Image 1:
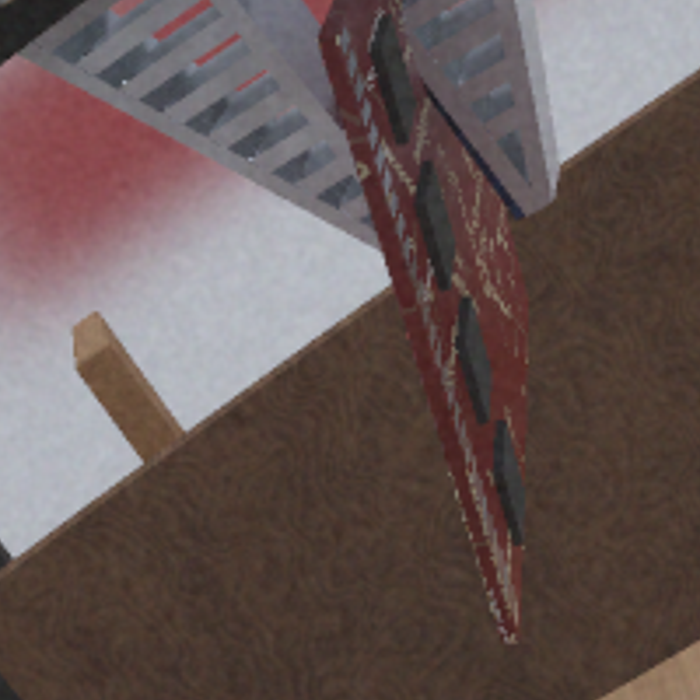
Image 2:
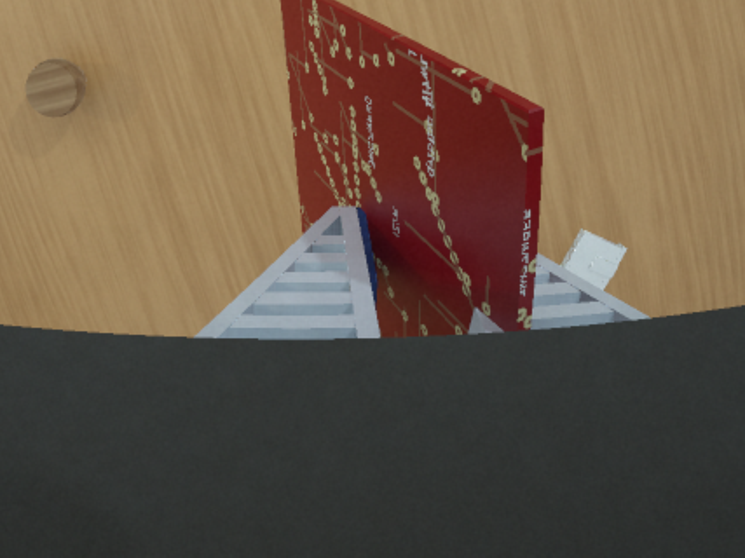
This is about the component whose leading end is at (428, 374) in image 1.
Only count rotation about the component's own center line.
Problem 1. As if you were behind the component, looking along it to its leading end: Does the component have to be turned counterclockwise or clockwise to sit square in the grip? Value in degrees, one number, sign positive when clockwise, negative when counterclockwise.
20
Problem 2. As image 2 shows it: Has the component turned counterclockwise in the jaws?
Yes
